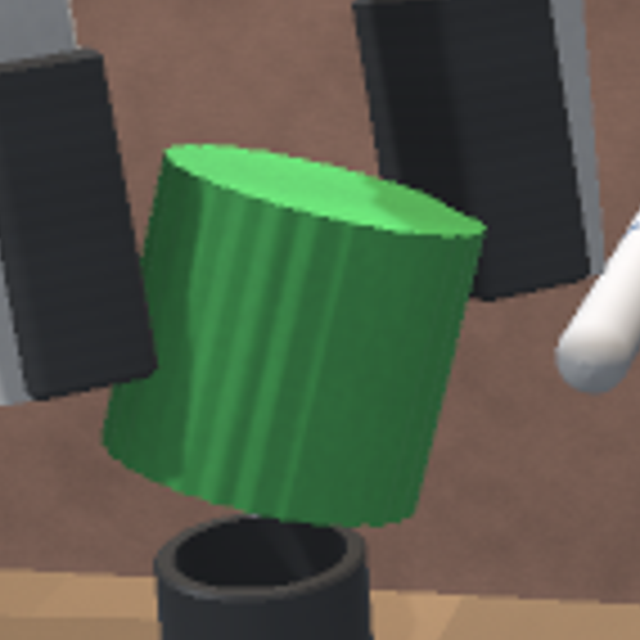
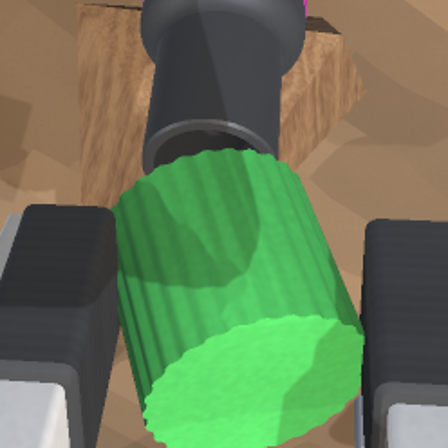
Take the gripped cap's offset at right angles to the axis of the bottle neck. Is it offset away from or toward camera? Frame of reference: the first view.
Toward
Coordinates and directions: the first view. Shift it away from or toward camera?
Away
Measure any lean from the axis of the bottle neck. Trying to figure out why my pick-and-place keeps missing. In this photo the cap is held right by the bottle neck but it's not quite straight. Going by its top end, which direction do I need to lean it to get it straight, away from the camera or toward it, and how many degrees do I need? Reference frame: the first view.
Toward the camera, 8°
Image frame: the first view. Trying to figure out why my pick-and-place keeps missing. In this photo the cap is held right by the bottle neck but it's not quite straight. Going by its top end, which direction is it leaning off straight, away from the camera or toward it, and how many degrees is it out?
Away from the camera, 8°
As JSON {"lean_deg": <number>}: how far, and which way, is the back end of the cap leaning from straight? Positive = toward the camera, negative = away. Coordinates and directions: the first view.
{"lean_deg": -8}
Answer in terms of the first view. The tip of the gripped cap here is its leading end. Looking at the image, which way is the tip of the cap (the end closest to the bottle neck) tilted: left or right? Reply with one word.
left
